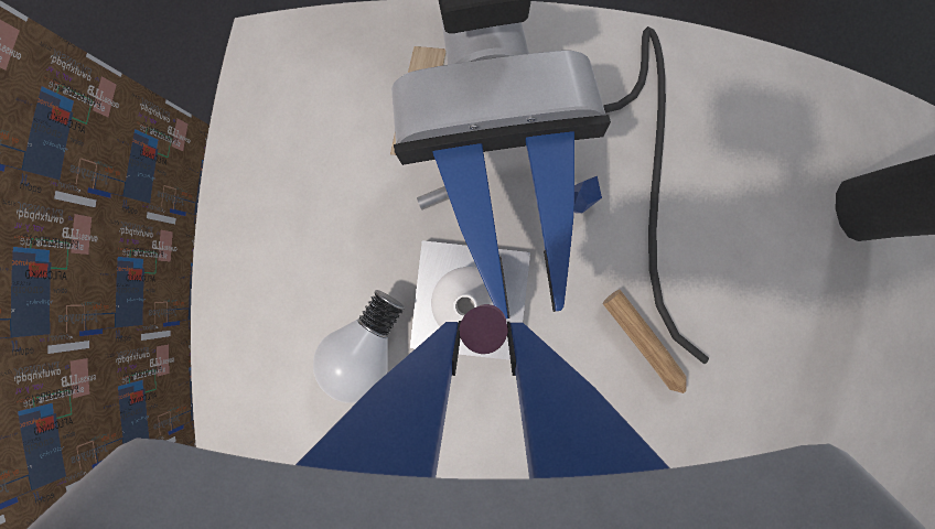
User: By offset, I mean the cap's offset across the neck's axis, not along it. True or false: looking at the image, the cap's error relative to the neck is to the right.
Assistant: True
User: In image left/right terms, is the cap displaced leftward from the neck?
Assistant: No
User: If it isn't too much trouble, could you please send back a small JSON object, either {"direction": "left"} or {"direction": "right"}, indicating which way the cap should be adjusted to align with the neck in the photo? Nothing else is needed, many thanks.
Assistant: {"direction": "left"}
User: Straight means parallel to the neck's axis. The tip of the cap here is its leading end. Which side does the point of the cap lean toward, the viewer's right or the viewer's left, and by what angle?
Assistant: The viewer's right, 2°
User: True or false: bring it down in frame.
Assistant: False
